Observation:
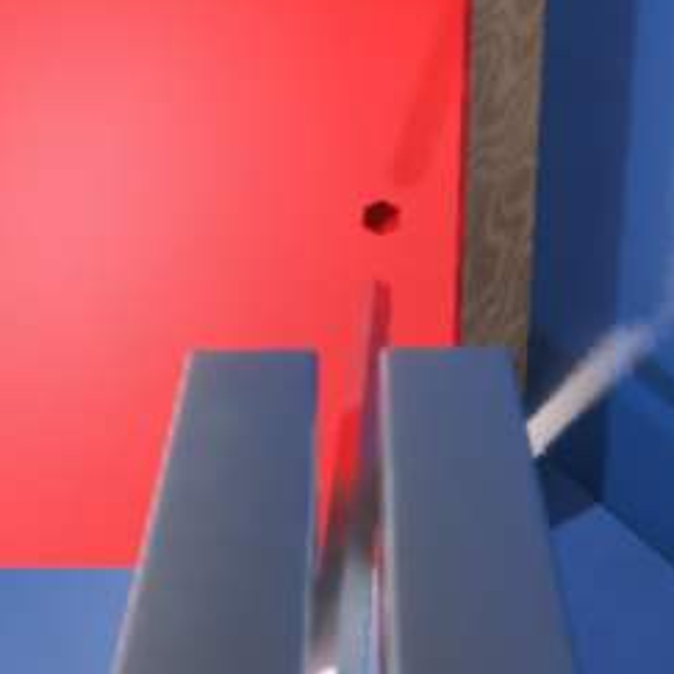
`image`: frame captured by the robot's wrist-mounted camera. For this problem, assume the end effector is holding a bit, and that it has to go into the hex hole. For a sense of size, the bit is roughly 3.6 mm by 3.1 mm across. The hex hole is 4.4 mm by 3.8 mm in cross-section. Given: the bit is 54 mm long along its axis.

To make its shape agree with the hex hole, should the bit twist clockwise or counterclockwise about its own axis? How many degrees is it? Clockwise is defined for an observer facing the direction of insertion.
0°

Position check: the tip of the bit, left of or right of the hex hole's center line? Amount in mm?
left, 0.6 mm

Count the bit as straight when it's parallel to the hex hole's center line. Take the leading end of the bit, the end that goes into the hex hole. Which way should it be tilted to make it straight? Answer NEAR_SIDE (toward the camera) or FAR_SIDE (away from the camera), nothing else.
NEAR_SIDE

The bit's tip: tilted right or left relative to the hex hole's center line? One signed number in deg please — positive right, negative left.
2

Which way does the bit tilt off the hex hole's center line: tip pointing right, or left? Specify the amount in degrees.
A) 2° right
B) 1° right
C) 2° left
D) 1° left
A

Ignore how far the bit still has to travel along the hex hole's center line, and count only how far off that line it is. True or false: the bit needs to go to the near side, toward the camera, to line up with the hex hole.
True

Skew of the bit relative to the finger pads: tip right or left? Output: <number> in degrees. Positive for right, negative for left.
3
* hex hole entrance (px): (381, 218)
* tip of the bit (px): (375, 295)
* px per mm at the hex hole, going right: 9.8
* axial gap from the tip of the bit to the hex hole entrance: 8.5 mm
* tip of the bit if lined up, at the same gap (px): (381, 278)
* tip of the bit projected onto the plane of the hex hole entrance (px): (375, 234)
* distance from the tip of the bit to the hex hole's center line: 2.1 mm
